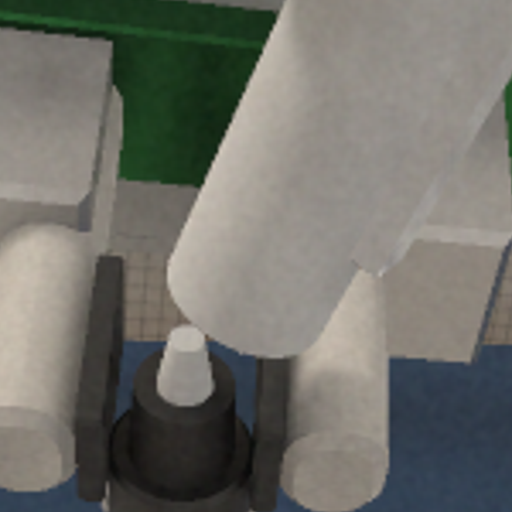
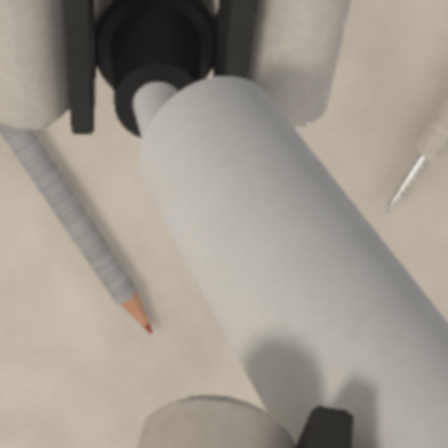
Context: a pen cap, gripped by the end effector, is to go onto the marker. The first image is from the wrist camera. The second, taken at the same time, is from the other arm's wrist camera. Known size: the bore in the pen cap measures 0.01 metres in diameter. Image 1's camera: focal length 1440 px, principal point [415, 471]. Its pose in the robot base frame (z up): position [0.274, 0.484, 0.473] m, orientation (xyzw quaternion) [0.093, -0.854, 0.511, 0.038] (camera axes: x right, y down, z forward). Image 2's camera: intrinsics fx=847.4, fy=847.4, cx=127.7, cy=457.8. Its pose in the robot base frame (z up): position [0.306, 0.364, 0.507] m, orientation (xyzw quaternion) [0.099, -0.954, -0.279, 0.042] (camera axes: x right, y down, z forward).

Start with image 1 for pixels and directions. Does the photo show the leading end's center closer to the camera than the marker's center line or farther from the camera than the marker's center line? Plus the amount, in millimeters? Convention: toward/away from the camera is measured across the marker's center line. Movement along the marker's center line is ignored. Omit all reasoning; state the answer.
Farther, 2 mm

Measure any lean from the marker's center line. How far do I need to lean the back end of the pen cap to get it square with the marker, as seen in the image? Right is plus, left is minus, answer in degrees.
-17°

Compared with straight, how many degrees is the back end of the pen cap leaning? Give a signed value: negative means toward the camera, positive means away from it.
+7°
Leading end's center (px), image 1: [245, 298]
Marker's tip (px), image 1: [187, 338]
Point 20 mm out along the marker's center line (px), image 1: [196, 147]
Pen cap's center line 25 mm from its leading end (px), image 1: [376, 40]
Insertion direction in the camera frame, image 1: [-0.16, 0.58, 0.80]
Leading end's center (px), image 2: [208, 147]
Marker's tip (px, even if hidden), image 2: [158, 142]
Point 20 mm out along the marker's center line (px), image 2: [163, 302]
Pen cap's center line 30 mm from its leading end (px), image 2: [359, 378]
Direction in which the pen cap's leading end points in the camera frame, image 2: [-0.29, -0.75, 0.60]
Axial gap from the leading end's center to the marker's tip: 3 mm
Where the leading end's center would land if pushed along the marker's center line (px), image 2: [206, 124]
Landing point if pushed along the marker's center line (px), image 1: [242, 325]

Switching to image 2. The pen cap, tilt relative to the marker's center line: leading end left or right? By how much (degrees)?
Left, 17°
